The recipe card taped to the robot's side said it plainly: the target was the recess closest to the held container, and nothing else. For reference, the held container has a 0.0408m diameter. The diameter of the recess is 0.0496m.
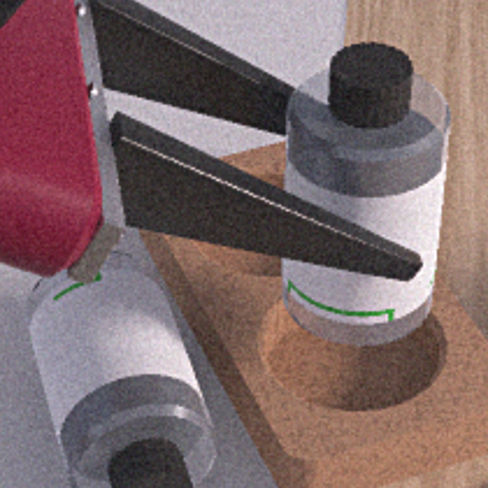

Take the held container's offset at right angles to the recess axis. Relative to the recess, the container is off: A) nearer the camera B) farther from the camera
A

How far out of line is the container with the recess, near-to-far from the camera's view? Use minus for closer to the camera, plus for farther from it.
-3.4 mm

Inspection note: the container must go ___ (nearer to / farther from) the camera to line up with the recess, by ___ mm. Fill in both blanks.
Farther from, 3.4 mm
